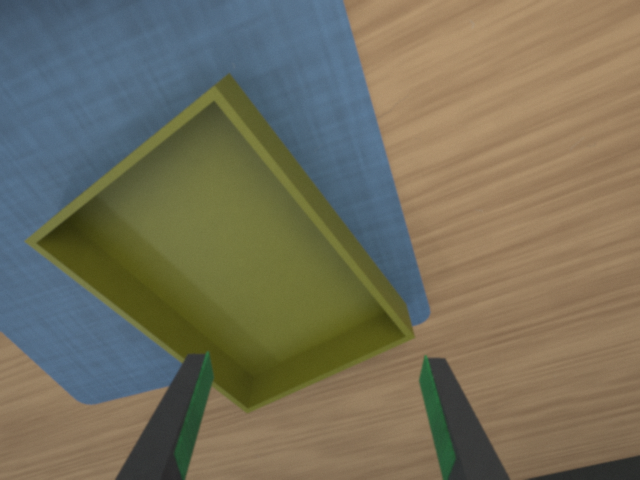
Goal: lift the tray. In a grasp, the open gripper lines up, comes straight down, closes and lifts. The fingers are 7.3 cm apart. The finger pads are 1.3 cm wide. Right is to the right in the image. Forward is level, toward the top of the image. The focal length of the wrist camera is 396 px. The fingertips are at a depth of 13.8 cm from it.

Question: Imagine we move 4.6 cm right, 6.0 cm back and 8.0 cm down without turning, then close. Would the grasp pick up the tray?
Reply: Yes
